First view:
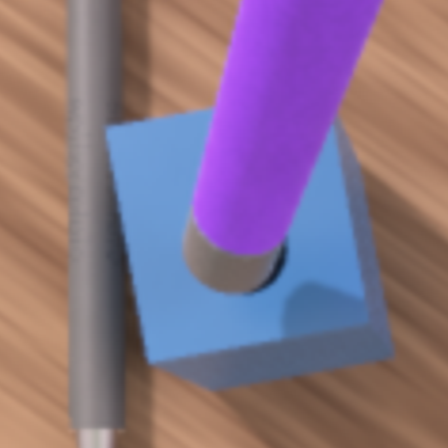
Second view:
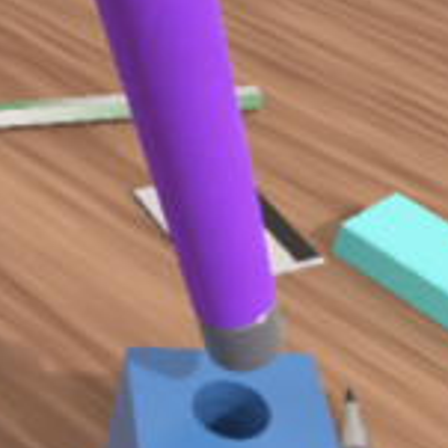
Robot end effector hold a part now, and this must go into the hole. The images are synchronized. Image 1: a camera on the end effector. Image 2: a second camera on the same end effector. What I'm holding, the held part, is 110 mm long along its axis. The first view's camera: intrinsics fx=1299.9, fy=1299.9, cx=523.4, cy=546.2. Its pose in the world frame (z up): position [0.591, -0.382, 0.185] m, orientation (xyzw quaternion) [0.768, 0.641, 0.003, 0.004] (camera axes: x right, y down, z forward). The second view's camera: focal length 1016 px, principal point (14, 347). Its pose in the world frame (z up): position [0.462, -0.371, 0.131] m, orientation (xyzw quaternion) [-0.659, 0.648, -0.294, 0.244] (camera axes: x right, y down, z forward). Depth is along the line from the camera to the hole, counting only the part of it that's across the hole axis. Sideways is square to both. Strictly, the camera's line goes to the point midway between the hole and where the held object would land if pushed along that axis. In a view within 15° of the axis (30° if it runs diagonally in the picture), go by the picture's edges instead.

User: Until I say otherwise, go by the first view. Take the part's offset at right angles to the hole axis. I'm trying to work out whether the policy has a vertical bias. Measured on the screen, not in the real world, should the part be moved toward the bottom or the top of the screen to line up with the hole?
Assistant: Top
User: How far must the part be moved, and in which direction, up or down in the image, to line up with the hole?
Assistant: 3 mm up
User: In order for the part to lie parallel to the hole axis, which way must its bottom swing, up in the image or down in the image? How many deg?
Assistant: up, 13°
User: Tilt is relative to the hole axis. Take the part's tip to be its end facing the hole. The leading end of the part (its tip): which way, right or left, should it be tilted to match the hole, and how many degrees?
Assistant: Right, 20°
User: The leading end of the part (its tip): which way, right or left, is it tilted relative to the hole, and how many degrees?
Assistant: Left, 20°
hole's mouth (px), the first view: (242, 249)
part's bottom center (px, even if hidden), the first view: (227, 255)
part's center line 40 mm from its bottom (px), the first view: (295, 48)
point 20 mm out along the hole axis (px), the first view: (200, 207)
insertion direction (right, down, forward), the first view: [0.00, -0.01, 1.00]
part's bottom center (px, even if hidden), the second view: (245, 343)
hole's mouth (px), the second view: (231, 409)
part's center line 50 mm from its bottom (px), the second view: (167, 44)
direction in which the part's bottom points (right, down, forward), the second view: [0.32, 0.54, 0.78]
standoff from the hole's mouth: 10 mm
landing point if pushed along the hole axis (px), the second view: (228, 393)
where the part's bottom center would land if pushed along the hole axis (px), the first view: (246, 273)
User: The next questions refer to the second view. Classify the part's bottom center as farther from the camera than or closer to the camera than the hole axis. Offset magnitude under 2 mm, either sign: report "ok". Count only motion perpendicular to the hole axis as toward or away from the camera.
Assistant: farther
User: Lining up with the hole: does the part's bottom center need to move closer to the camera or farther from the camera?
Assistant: closer
